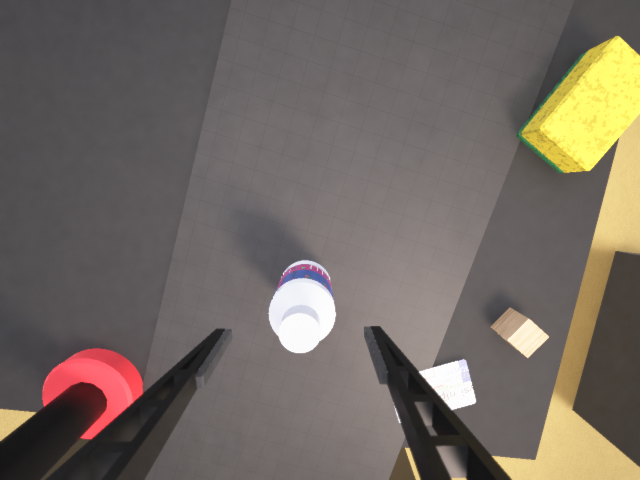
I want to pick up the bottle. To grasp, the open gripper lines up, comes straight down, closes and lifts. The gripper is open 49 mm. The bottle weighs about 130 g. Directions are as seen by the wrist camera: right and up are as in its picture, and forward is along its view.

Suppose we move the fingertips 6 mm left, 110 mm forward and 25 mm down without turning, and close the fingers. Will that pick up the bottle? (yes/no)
yes

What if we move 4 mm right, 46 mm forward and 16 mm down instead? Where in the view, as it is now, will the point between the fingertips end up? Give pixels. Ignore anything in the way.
(312, 336)

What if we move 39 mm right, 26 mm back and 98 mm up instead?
(426, 17)
